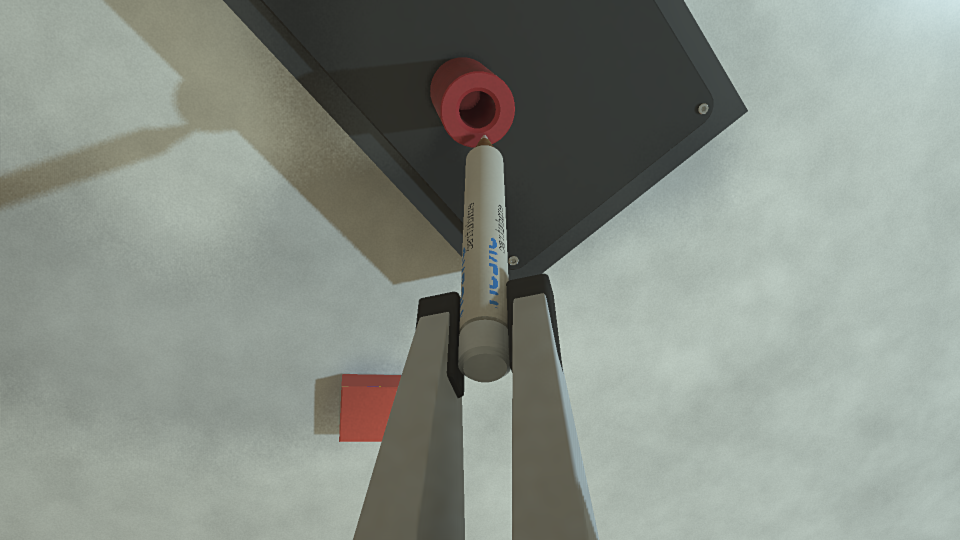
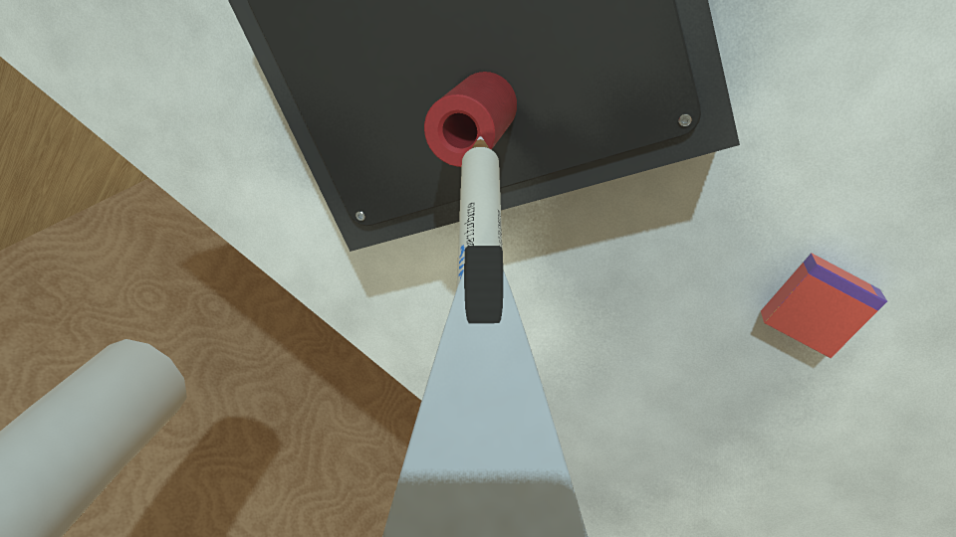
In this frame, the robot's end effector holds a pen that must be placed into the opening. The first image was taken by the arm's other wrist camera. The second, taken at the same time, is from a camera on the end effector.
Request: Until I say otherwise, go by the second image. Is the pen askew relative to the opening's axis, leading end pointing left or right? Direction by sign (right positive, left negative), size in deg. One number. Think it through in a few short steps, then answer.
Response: Leading end at (480, 138)
30 mm back along its center line: (480, 195)
If it were straight, that would be at (453, 170)
The difference has a component of 25.3 px right
At about 3.76 px/mm, that's 25.3 / 3.76 = 6.7 mm
Its rear end leans asin(6.7 / 30) = 13° that way, so its leading end points left
Answer: -13

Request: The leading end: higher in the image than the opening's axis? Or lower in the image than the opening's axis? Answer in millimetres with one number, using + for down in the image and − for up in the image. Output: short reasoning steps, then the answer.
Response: Leading end at (480, 138), opening at (458, 132)
Gap along the axis ≈ 2.4 mm
Pushed straight in, it lands at (482, 135)
Its miss has a component of 2.3 px down in the image
Scale that way ≈ 3.27 px/mm
Offset = 2.3 / 3.27 = 0.7 mm
Answer: 0.7

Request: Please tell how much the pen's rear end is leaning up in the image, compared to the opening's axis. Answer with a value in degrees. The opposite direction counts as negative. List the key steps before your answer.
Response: Leading end at (480, 138)
30 mm back along its center line: (480, 195)
If it were straight, that would be at (453, 170)
The difference has a component of 24.9 px down in the image
At about 3.66 px/mm, that's 24.9 / 3.66 = 6.8 mm
Its rear end leans asin(6.8 / 30) = 13° that way, so its leading end points up in the image
Answer: -13
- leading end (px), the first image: (484, 136)
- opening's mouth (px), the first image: (478, 110)
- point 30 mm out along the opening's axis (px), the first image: (495, 132)
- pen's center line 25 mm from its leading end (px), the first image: (484, 183)
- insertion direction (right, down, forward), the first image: [-0.15, -0.41, 0.90]
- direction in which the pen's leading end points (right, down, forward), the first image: [0.00, -0.65, 0.76]
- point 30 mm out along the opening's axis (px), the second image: (429, 162)
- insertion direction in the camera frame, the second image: [0.23, -0.45, 0.86]
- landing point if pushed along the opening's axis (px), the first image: (483, 134)

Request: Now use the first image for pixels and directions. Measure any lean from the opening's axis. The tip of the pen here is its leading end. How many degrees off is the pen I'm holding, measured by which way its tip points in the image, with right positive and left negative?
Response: 9°

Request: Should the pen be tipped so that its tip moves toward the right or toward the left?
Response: Its tip should move toward the left.
